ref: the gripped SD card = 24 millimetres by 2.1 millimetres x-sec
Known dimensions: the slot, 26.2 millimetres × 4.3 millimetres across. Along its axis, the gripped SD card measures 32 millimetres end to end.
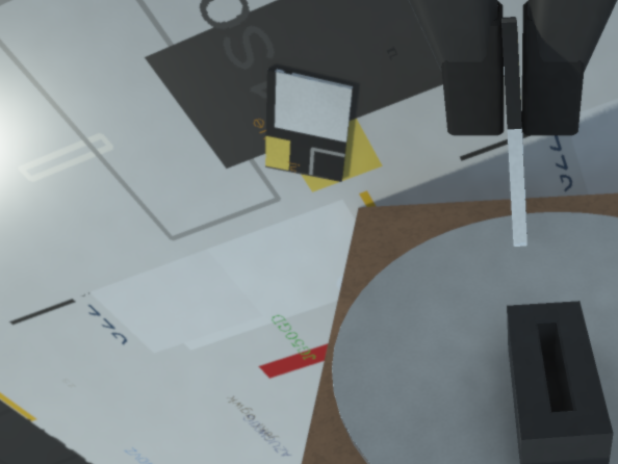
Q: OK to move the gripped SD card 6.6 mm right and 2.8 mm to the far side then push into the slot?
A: No. Swing the gripped SD card's tail end 3° right and 20° to the near side, pivoting on its leading end. Turn it 5° counterclockwise, as seen from its tail end. Then make that move, and guide it straight in.
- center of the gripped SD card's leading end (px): (520, 229)
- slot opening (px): (554, 362)
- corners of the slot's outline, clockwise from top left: (537, 321), (556, 320), (573, 409), (551, 410)
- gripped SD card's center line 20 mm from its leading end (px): (514, 106)
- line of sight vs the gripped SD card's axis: 77°
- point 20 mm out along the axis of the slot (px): (556, 288)
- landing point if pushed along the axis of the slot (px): (522, 371)
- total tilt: 20°
